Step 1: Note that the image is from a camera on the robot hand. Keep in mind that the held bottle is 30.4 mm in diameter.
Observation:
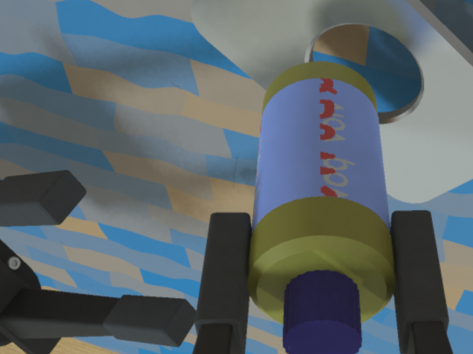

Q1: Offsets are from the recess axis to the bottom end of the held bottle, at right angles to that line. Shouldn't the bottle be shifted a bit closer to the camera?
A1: Yes

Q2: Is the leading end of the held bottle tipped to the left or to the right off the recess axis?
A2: Left

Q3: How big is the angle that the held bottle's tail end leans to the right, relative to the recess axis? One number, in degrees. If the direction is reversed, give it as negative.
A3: 16

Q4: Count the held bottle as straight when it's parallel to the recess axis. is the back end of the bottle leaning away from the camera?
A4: no

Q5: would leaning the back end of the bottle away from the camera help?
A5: yes

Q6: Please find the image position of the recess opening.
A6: (363, 76)

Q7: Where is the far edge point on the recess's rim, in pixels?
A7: (343, 113)

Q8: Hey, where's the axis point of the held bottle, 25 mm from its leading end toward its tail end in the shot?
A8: (320, 166)

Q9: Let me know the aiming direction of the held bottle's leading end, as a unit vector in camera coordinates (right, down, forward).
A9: [-0.01, -0.70, 0.71]

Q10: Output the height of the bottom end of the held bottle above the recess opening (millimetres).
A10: 14 mm

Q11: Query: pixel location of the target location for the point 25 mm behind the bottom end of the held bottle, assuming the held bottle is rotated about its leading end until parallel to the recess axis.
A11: (286, 170)

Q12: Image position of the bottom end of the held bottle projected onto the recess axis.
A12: (347, 108)
